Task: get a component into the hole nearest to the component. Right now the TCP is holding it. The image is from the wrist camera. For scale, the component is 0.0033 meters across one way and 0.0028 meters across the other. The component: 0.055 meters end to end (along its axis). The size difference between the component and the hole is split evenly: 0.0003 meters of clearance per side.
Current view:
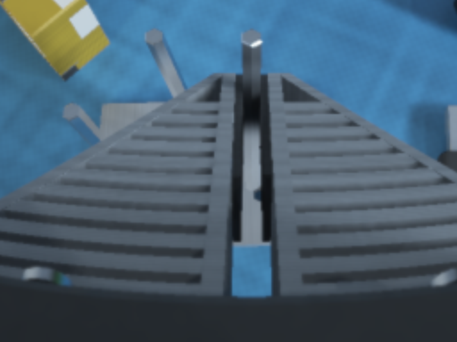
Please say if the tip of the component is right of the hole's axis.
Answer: no
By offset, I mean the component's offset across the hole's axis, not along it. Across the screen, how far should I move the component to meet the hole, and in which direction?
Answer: 1.2 mm to the right
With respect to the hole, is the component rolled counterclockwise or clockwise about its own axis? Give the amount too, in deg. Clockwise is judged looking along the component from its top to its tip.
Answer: Can't tell exactly from this view: probably between 19° clockwise and 12° counterclockwise. I'd look again from closer, or from another side.
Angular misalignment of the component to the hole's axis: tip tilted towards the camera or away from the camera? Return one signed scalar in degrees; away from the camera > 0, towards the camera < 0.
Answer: -5
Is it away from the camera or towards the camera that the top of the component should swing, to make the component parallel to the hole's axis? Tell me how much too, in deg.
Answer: 5° towards
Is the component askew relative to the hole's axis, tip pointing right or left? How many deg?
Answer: 7° left
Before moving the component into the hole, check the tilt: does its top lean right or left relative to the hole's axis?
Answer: right
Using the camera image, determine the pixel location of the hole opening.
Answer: (260, 194)
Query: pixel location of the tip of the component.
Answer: (251, 185)
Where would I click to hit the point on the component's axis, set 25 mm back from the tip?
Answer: (251, 133)
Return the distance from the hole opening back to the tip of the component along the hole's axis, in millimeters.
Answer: 4.2
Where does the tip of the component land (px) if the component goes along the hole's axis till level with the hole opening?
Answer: (253, 189)
